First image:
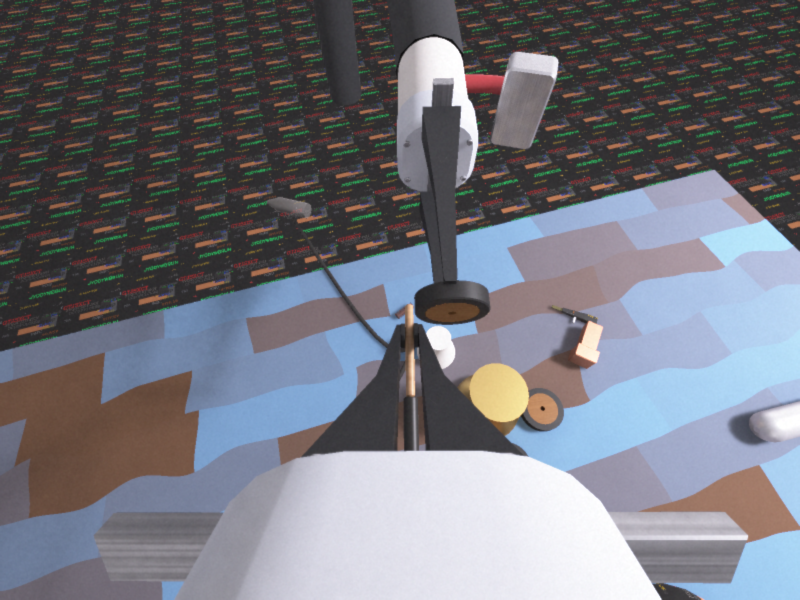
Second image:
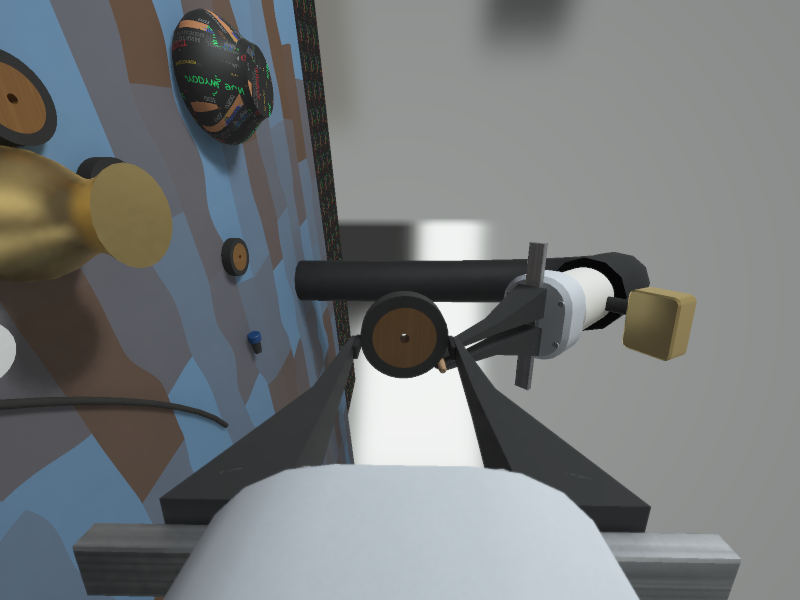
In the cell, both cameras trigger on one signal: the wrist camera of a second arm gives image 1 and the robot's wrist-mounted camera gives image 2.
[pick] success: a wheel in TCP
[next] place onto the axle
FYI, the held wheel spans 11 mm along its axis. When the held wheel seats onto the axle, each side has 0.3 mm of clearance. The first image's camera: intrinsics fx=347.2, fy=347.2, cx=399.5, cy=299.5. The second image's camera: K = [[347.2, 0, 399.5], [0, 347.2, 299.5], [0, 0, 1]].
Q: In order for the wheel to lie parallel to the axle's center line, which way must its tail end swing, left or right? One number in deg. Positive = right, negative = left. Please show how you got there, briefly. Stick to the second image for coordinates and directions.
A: Leading end at (403, 330)
10 mm back along its center line: (404, 337)
If it were straight, that would be at (403, 337)
The difference has a component of 0.8 px right
At about 1.95 px/mm, that's 0.8 / 1.95 = 0.4 mm
Its tail end leans asin(0.4 / 10) = 2° that way, so its leading end points left
Final answer: -2

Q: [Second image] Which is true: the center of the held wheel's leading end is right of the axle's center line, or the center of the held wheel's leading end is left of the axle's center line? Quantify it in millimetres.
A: left, 17.9 mm

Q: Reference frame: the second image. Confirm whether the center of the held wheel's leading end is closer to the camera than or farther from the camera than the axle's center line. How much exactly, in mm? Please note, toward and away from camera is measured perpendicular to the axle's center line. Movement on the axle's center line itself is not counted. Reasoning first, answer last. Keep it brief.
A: The second image: leading end at (403, 330), axle at (443, 370)
The first image: leading end at (452, 313), axle at (408, 304)
Let g be the gap along the axis, d the offset away from the second image's camera, and s the offset to the right in the second image
s ≈ -17.9 mm
In the second image it looks -25.4 mm out along the axis: 0.47 g + 0.88 d + 0.08 s = -25.4
In the first image it looks -5.5 mm out along the axis: 0.91 g + 0.07 d + 0.41 s = -5.5
Solving: g = 4.3 mm, d = -29.5 mm
Final answer: closer, 29.5 mm
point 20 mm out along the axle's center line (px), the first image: (408, 272)
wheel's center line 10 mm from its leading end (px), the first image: (451, 297)
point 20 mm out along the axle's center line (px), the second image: (447, 388)
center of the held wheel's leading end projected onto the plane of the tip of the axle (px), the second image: (403, 328)
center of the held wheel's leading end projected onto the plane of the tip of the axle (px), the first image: (452, 320)
